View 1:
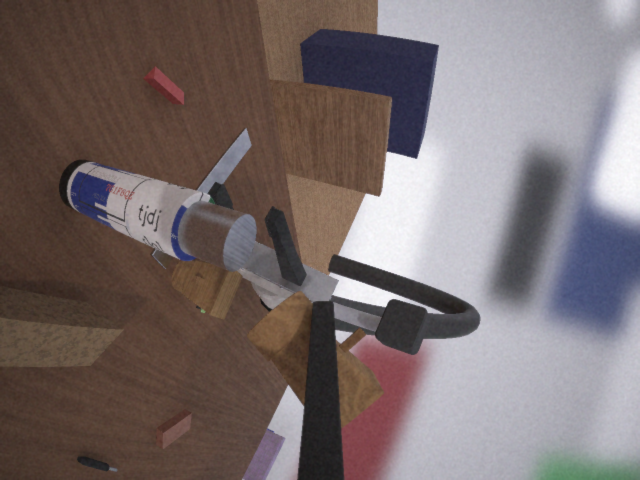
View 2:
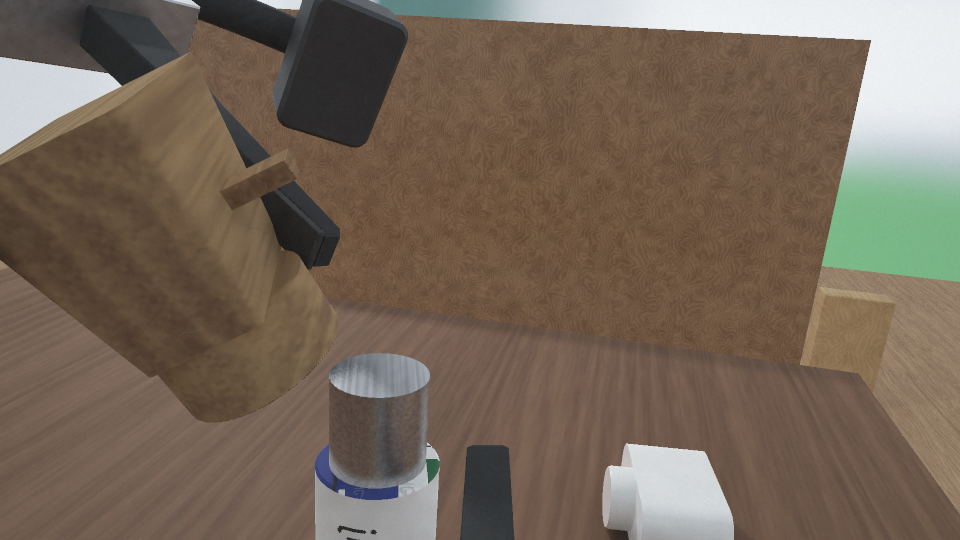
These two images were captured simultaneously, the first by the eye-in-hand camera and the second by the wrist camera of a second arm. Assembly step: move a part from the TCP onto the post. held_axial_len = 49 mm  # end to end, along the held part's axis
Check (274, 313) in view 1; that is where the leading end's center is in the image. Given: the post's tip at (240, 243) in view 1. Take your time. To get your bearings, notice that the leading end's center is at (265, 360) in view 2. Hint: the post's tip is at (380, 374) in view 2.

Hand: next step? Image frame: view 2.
Swing the part's back end 29° right and 8° to the far side, pivoting on its leading end. Shift the part 22.1 mm right and 21.4 mm to the far side. Then guide it straight on.
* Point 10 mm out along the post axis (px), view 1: (264, 251)
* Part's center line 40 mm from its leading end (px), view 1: (338, 386)
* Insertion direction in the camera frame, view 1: [-0.92, -0.28, 0.27]
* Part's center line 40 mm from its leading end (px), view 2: (121, 167)
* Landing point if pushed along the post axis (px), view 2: (267, 429)
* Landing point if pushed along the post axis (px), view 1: (245, 302)
